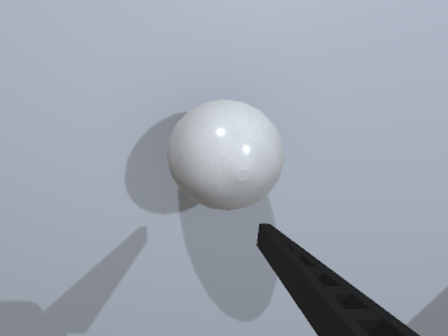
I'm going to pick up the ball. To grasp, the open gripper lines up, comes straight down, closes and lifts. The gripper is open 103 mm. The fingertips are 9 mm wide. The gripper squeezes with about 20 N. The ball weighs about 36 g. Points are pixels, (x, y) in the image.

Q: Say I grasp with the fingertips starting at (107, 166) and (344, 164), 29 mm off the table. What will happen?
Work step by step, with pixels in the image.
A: Way in: clear.
The fingers overlap it by 19 mm from their tips.
Width at the pads: 47 mm
Once gripped, the pads press on it about 10° from head-on.
Weight: about 36 g
Center of mass: (222, 154), 4 mm horizontally from the middle of where it's gripped
The pads can hold that.
Answer: It's held firmly, and lifts cleanly.
